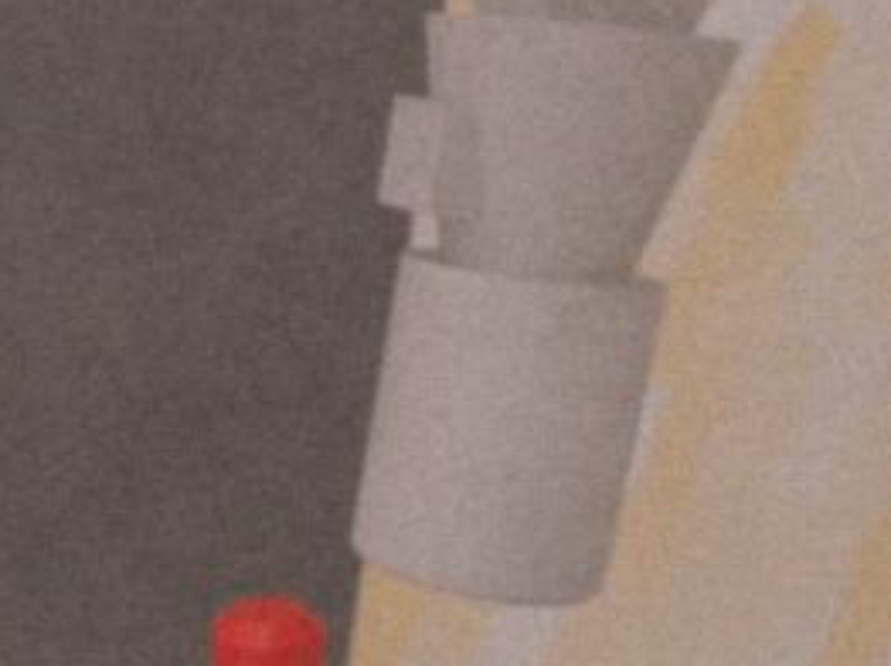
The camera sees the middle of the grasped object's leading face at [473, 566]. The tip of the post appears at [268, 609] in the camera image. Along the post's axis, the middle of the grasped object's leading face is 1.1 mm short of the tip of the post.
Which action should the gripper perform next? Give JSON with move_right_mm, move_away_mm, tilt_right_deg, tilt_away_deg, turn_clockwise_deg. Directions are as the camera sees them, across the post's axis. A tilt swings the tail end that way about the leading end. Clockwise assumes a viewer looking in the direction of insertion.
{"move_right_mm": -9.4, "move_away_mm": -4.3, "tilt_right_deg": -7, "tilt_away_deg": -6, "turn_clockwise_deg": 0}
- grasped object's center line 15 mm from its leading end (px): [534, 256]
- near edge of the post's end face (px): [265, 623]
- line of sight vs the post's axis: 66.6°
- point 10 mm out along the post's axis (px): [271, 407]
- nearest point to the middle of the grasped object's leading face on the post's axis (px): [268, 589]
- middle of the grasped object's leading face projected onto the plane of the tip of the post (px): [472, 586]
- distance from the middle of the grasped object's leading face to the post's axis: 10.3 mm
